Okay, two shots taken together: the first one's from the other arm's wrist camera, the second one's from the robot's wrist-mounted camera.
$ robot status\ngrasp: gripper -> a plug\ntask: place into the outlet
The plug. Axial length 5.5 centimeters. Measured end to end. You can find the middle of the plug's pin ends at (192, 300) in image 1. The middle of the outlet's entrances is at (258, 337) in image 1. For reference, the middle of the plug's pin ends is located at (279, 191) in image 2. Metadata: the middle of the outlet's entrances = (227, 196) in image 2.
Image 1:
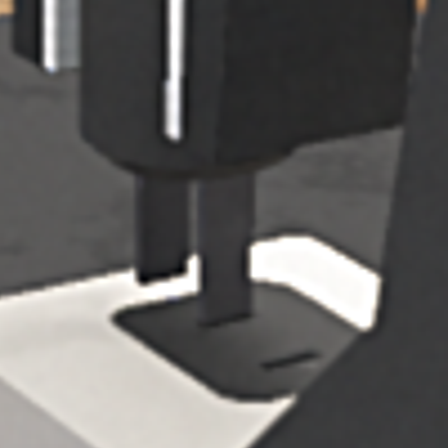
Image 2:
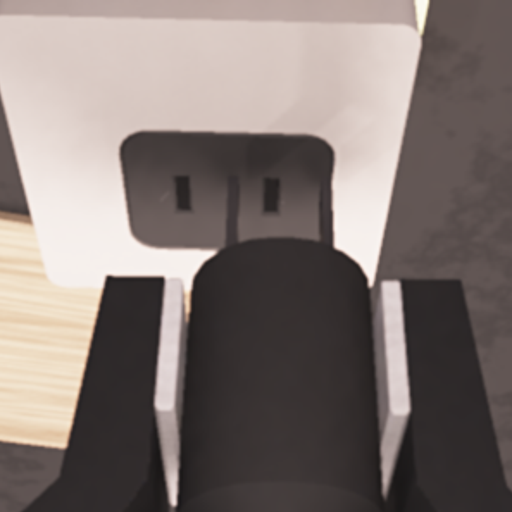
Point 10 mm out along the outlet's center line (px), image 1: (261, 253)
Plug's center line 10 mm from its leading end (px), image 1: (193, 216)
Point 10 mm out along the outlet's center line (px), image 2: (224, 249)
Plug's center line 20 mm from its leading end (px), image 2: (279, 303)
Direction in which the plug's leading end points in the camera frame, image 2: [0.03, -0.84, 0.54]
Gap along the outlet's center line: 2.6 mm
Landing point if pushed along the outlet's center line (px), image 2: (279, 177)
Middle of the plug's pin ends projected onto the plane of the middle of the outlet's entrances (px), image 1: (191, 321)
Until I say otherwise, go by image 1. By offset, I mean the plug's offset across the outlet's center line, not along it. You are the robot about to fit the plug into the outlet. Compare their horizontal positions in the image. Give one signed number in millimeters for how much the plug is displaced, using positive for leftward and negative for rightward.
+7.3 mm
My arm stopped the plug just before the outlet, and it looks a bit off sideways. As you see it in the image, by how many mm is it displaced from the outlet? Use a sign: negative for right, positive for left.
+7.3 mm
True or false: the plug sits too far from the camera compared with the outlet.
True
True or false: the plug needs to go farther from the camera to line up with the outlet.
False
